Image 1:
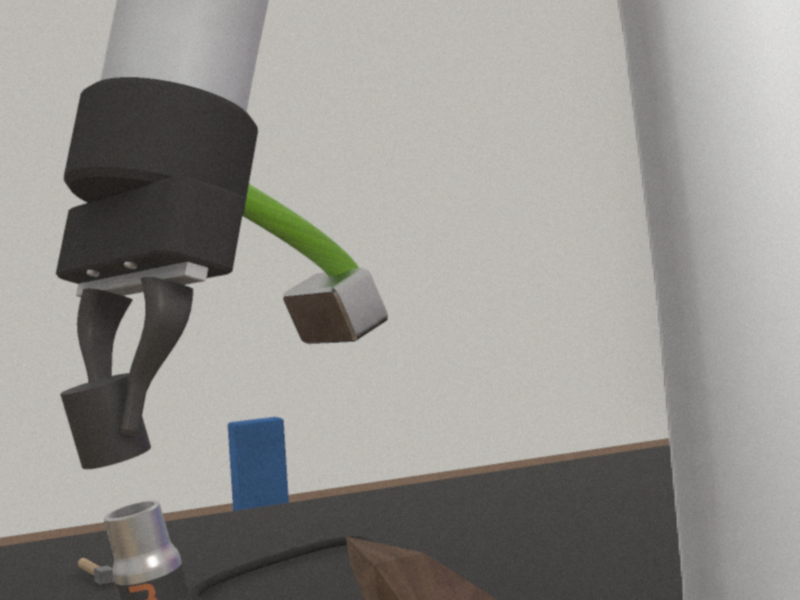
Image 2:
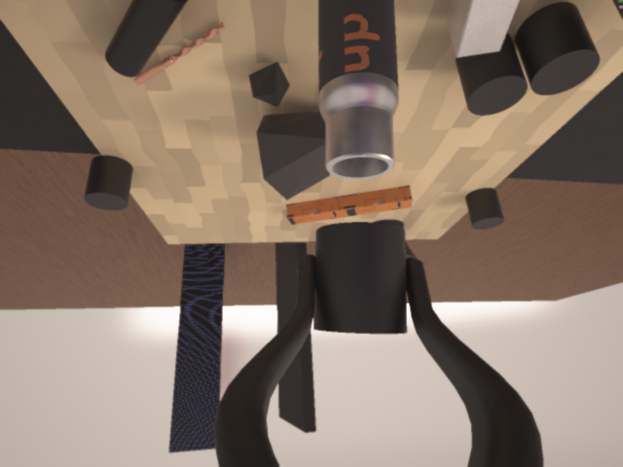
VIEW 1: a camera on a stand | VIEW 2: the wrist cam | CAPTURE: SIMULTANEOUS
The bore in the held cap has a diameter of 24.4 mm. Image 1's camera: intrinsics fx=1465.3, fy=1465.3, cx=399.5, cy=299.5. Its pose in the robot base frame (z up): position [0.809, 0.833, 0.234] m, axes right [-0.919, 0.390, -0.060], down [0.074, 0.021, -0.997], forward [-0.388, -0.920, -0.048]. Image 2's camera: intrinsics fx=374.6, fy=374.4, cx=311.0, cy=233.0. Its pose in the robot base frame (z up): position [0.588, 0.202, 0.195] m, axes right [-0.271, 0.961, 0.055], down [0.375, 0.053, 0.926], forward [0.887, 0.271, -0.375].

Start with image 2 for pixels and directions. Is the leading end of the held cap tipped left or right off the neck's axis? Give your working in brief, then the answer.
Leading end at (359, 231)
30 mm back along its center line: (359, 326)
If it were straight, that would be at (362, 326)
The difference has a component of 2.9 px left
At about 3.27 px/mm, that's 2.9 / 3.27 = 0.9 mm
Its tail end leans asin(0.9 / 30) = 2° that way, so its leading end points right
Answer: right
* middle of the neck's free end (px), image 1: (131, 509)
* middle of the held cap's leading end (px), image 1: (116, 458)
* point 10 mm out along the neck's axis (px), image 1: (124, 486)
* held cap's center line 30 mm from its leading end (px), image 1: (95, 386)
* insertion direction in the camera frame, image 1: [0.24, 0.96, 0.12]
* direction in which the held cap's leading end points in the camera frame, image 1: [0.26, 0.96, 0.10]
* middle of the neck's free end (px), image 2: (360, 168)
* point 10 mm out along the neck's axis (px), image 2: (360, 196)
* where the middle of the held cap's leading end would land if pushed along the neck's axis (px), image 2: (358, 167)
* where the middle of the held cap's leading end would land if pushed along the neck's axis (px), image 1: (131, 509)
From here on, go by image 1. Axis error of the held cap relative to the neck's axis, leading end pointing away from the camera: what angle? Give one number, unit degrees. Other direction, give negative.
-1
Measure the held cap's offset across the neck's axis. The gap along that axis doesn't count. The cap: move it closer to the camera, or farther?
Closer
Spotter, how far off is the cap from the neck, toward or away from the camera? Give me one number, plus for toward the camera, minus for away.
-0.7 mm
